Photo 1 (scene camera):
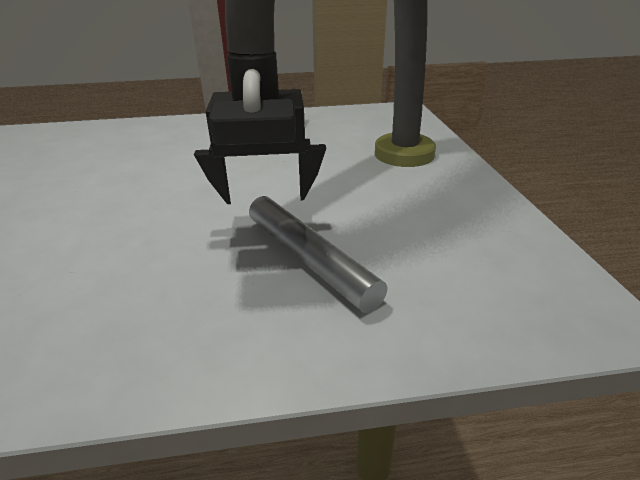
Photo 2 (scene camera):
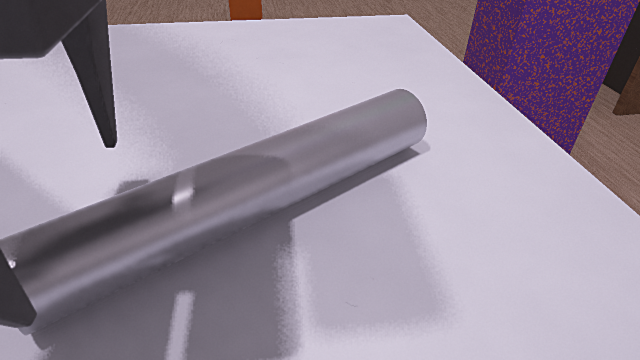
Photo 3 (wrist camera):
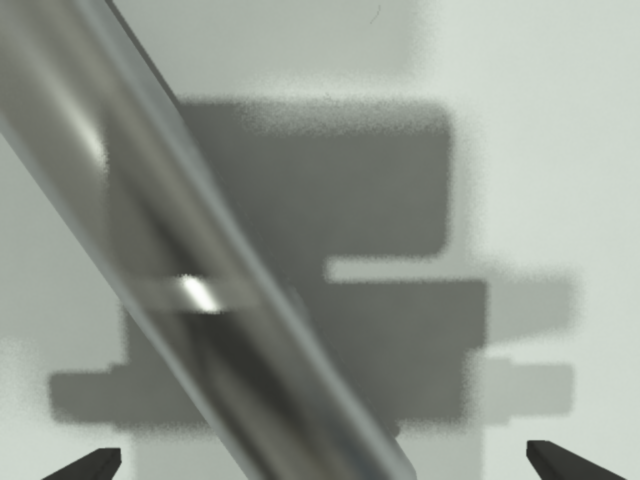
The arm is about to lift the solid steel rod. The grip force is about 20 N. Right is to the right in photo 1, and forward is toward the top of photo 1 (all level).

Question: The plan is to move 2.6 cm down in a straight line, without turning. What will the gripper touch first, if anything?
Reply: Nothing
